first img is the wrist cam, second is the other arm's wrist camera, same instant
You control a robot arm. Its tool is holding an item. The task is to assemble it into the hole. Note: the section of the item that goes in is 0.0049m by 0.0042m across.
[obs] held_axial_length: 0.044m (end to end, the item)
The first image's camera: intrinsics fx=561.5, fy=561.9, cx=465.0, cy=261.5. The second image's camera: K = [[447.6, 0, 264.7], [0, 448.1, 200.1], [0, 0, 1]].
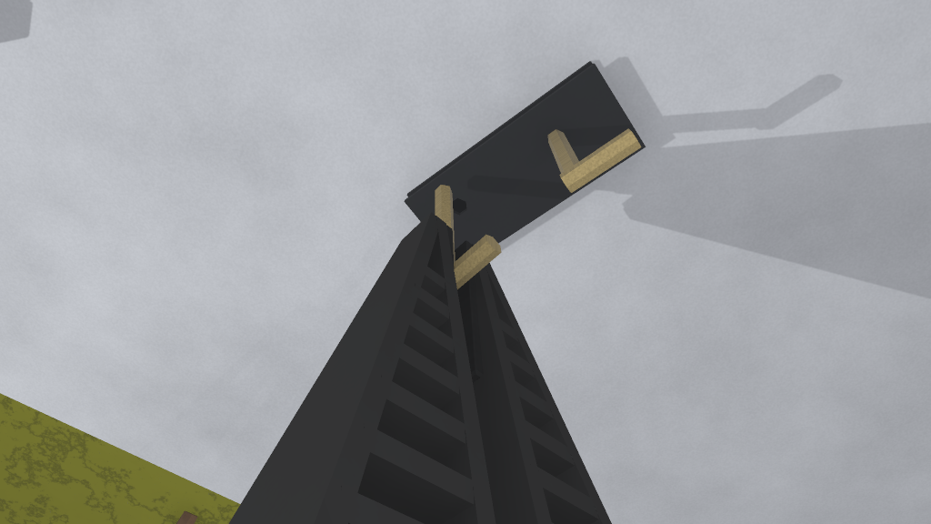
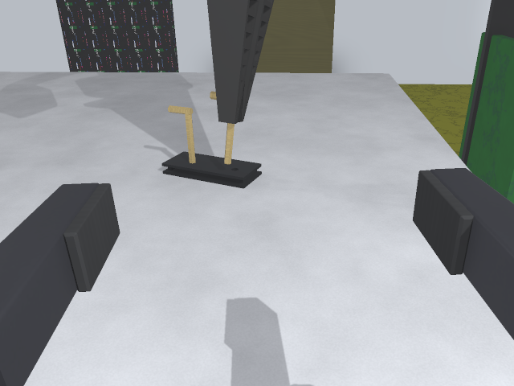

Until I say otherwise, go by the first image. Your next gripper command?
Tilt the item's back end 6° to the left and 9° toward the viewer, pivoting on its leading end. Turn it 10° clockwise, as seen from its back end. Shift the item 5 mm to the right and 6 mm away from the viewer. Then push it straight in.
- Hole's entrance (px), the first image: (458, 206)
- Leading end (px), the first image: (443, 191)
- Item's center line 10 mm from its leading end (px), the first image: (444, 209)
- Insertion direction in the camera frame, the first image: [0.04, -0.43, 0.90]
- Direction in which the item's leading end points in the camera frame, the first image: [-0.04, -0.58, 0.81]
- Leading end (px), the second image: (227, 163)
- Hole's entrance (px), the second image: (234, 169)
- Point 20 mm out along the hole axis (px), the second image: (233, 140)
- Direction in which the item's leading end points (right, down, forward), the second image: [-0.11, 0.95, 0.29]
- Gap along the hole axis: 7 mm
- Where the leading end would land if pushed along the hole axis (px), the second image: (227, 173)
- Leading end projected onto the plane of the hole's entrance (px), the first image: (445, 184)
